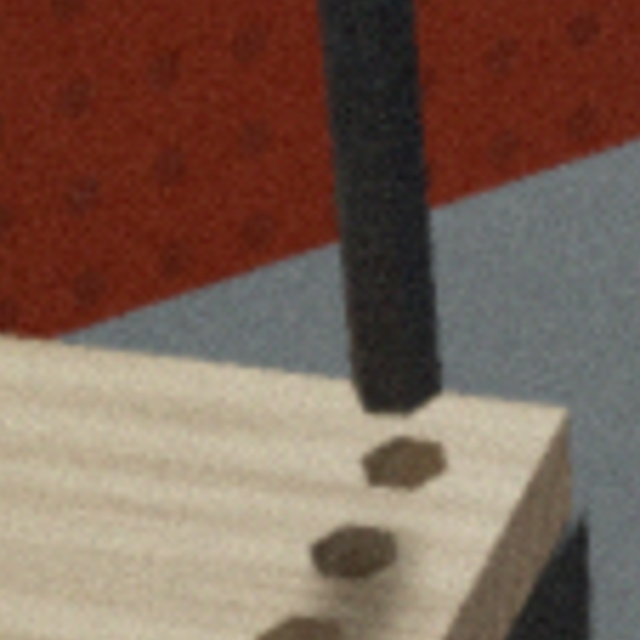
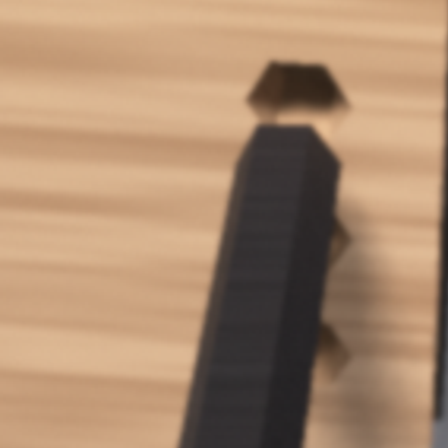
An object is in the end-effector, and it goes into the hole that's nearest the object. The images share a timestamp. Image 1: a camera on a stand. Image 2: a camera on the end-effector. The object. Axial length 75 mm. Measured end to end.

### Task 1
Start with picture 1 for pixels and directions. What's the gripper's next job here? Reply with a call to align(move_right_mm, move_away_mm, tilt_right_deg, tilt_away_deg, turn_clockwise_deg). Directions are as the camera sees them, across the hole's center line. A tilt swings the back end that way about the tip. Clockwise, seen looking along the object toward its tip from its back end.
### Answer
align(0.1, 0.2, -1, 0, 5)
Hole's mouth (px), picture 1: (404, 463)
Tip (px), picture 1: (397, 395)
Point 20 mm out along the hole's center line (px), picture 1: (389, 297)
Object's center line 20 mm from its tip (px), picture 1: (383, 223)
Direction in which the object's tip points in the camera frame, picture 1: [0.14, 0.68, 0.72]
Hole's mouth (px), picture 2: (298, 103)
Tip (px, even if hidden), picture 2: (289, 159)
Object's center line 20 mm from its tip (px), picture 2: (265, 302)
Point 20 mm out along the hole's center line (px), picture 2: (275, 237)
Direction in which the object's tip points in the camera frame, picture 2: [-0.01, -0.72, 0.69]
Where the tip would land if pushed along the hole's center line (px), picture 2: (299, 105)
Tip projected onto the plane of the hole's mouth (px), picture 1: (404, 464)
